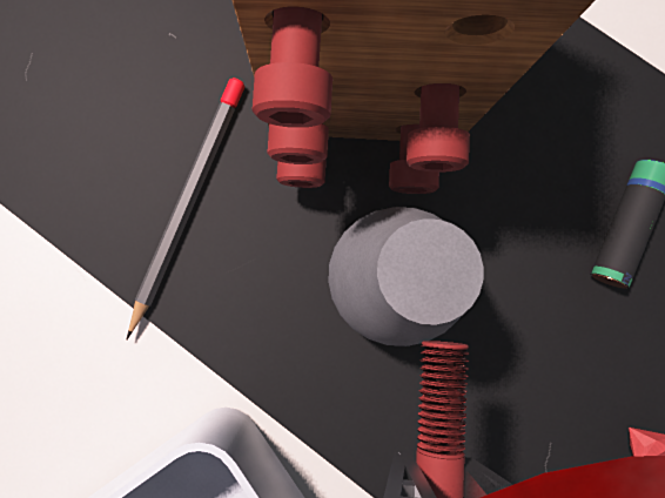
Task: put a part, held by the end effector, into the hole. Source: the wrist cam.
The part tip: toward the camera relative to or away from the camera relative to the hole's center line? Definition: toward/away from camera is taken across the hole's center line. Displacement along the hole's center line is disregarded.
Away
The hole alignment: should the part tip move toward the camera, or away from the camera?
Toward
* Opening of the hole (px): [479, 30]
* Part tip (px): [444, 343]
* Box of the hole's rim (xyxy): [452, 18, 507, 41]
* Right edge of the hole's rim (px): [507, 29]
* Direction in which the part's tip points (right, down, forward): [0.07, -0.99, 0.11]
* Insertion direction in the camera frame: [0.06, -0.99, 0.09]
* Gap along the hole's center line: 75.0 mm
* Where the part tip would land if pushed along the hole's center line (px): [455, 60]
